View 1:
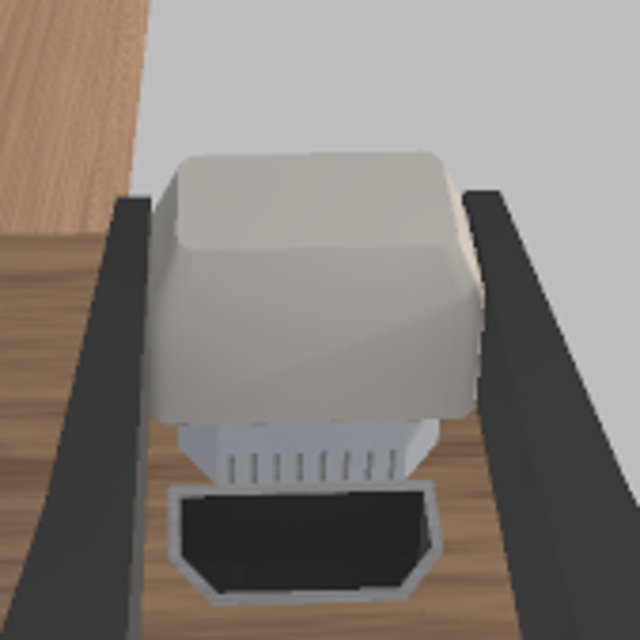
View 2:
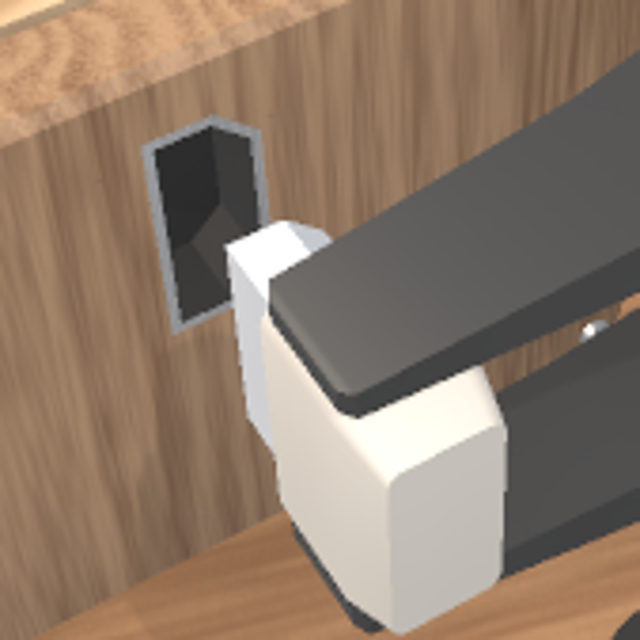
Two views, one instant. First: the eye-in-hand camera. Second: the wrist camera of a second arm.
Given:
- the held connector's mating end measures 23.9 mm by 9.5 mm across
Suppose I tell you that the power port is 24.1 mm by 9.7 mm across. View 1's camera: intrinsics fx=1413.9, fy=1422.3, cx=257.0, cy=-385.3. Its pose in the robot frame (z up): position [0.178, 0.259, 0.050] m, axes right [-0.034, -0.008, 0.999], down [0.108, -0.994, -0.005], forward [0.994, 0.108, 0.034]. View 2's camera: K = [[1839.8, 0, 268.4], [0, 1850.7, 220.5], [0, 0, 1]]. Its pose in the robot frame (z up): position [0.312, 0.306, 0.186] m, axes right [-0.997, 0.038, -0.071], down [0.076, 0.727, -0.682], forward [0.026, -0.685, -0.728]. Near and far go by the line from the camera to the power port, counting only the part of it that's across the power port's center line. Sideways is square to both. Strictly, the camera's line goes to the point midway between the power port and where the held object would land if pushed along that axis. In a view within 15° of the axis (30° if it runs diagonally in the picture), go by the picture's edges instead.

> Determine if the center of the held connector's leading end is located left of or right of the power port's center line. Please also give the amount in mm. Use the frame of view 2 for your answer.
0.0 mm
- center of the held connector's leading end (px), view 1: (307,437)
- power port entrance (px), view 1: (305,540)
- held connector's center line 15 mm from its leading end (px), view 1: (311,312)
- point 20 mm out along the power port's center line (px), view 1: (309,383)
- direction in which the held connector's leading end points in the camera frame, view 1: [-0.01, 0.94, 0.35]
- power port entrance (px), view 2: (213,220)
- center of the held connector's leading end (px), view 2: (282,312)
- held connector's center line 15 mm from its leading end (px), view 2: (367,426)
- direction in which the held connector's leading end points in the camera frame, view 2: [-0.48, -0.62, 0.62]
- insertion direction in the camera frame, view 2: [-0.48, -0.62, 0.62]
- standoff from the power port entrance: 13.4 mm
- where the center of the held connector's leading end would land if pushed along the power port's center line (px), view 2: (213,220)
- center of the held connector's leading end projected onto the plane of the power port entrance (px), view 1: (305,541)
